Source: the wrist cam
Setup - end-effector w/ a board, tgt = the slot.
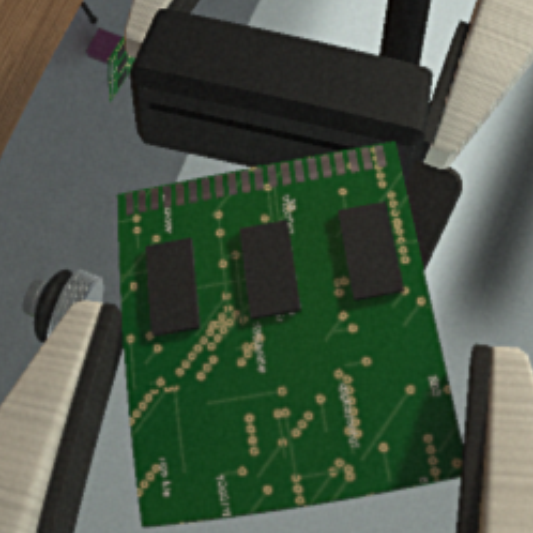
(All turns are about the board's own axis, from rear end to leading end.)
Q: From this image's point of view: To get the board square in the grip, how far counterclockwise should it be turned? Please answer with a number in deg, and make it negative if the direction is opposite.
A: 1
